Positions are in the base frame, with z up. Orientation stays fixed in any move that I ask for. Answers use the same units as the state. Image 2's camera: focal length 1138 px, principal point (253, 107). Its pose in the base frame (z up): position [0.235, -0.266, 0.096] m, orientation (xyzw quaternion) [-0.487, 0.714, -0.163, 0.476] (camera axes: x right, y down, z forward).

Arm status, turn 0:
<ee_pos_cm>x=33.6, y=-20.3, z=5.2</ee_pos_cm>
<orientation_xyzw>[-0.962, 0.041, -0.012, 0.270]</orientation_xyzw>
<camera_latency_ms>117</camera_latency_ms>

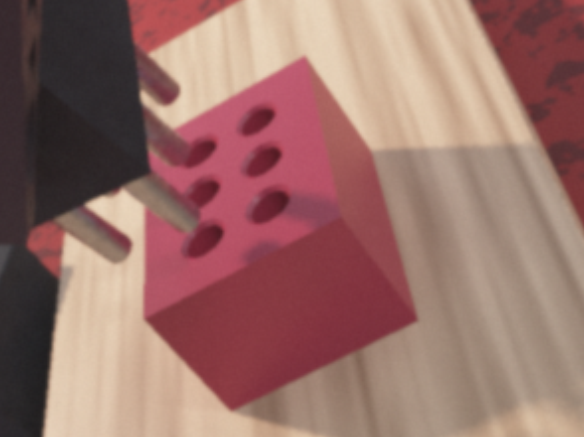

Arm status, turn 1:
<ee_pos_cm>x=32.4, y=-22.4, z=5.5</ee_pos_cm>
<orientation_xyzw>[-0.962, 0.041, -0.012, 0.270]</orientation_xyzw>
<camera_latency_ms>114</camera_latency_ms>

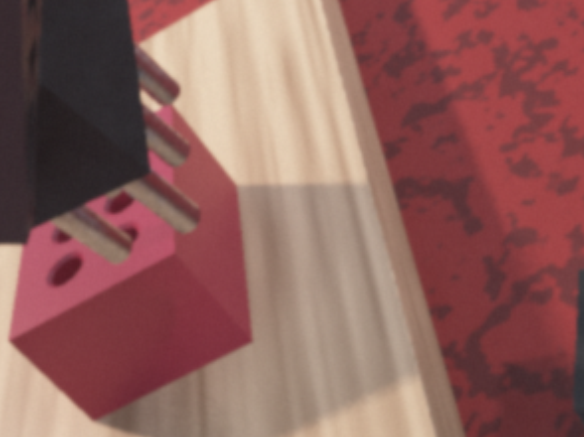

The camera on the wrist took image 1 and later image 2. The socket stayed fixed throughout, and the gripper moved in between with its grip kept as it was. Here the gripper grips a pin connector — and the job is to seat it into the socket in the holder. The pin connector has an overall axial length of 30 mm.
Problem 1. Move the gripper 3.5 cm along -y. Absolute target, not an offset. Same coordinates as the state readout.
x=32.4, y=-25.9, z=5.5
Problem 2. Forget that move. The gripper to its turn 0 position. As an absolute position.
x=33.6, y=-20.3, z=5.2
